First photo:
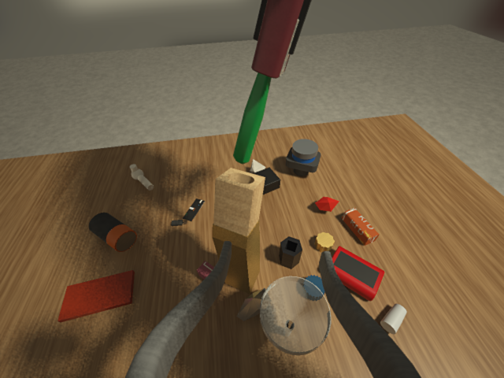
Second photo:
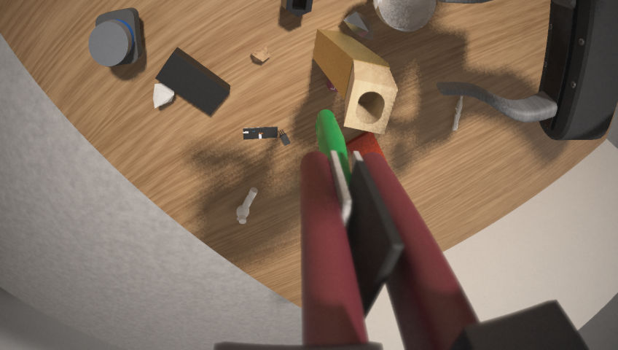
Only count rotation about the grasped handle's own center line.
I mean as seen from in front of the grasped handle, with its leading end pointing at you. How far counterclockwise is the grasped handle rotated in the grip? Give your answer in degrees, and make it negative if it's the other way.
9

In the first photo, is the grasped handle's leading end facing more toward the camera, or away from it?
away
